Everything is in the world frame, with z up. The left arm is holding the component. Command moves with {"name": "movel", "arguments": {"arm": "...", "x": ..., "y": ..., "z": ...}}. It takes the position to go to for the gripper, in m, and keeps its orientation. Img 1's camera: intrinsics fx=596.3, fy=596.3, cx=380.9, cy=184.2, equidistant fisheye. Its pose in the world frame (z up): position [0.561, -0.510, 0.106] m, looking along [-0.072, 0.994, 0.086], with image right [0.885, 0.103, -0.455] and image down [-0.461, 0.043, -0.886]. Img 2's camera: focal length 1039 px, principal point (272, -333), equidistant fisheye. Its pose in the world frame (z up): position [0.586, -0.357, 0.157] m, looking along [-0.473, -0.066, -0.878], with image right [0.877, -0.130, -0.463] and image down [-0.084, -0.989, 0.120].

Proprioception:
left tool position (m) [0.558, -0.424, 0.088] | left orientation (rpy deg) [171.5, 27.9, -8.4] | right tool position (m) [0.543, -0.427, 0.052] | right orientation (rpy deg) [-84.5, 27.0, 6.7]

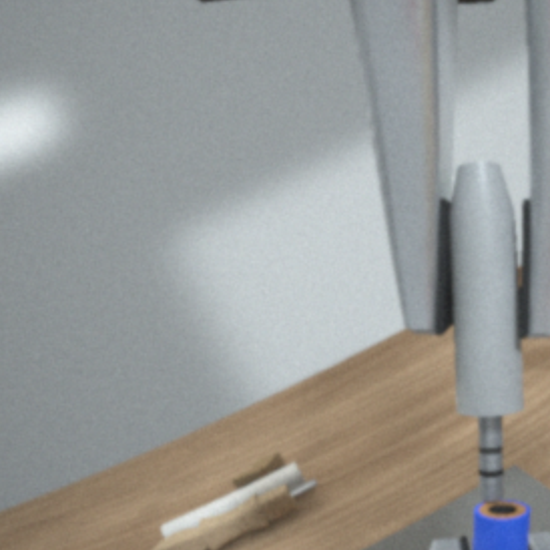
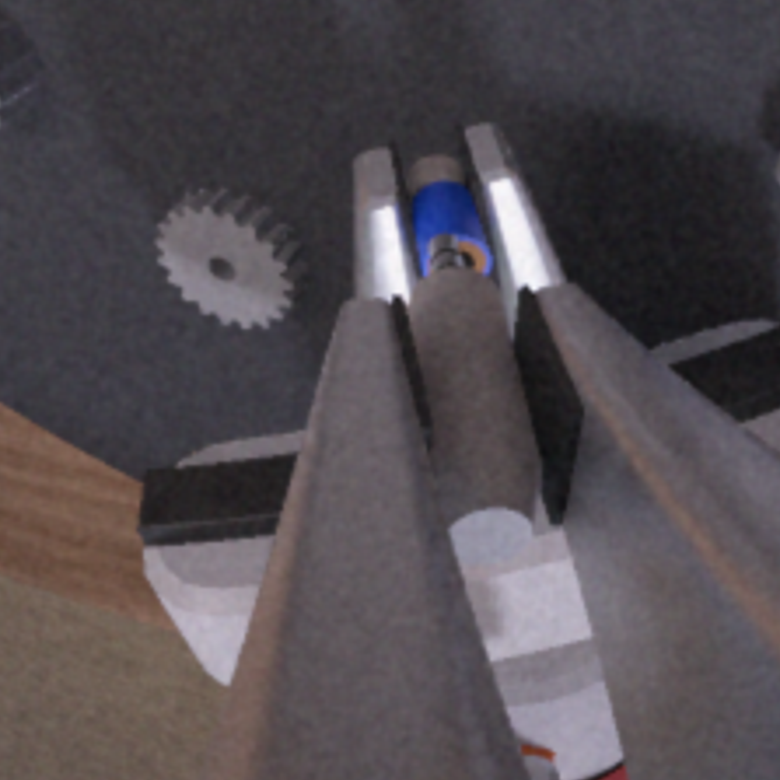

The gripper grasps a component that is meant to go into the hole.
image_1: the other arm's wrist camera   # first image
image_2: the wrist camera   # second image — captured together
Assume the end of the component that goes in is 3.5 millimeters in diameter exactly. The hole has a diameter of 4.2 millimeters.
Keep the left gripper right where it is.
{"name": "movel", "arguments": {"arm": "left", "x": 0.558, "y": -0.424, "z": 0.088}}
